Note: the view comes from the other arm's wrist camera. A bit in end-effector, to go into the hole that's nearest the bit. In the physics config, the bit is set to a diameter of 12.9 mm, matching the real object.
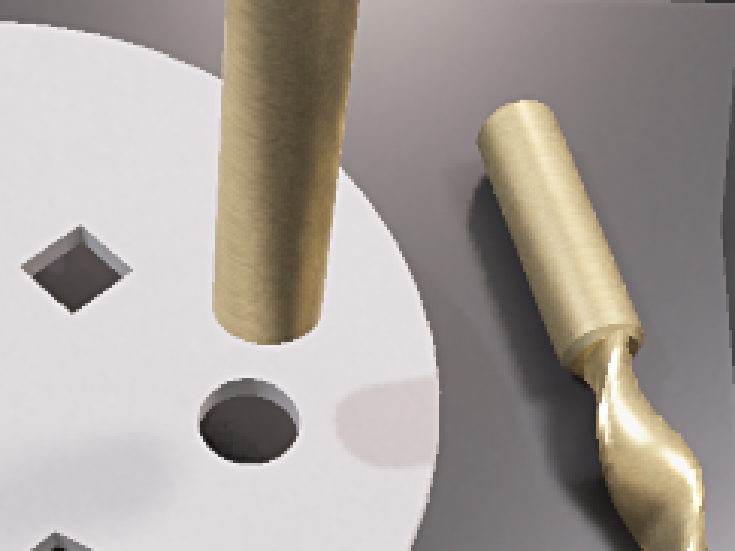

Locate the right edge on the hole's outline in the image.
x=300, y=425
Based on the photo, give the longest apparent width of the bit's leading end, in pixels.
88 px
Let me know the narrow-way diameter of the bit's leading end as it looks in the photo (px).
60 px
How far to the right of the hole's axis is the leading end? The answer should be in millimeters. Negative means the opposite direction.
1.0
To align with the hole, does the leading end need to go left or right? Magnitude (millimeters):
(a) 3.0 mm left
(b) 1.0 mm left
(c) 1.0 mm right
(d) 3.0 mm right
b
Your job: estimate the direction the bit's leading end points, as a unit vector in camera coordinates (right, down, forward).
[-0.02, 0.61, 0.79]
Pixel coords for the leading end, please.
x=265, y=314
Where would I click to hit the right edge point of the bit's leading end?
x=309, y=318
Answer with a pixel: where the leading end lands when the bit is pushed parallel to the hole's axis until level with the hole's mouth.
x=256, y=421
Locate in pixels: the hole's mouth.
x=249, y=421
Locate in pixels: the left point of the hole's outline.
x=197, y=417
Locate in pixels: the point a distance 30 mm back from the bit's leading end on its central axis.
x=284, y=94
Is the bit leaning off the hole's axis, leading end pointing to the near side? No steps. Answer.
Yes
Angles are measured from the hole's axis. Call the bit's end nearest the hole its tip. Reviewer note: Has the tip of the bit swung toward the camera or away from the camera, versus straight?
The tip has swung 9° toward the camera.
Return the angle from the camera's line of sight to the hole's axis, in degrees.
34°
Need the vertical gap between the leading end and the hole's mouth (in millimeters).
22.3 mm
